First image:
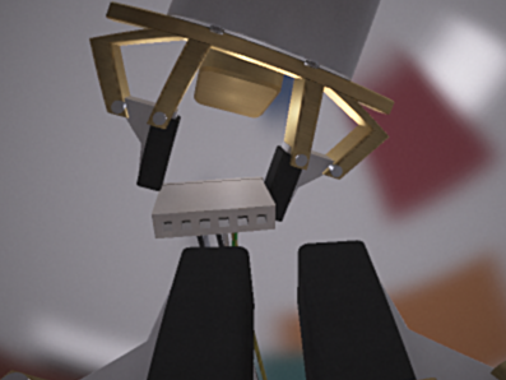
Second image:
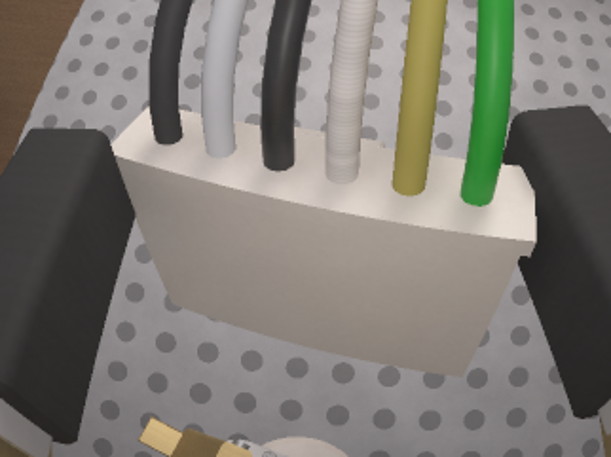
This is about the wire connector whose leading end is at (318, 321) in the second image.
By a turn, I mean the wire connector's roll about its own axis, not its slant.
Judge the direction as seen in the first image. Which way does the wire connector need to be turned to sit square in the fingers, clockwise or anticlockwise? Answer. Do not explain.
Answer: Clockwise
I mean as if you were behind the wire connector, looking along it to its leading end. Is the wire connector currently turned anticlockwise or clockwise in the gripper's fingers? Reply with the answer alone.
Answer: Clockwise
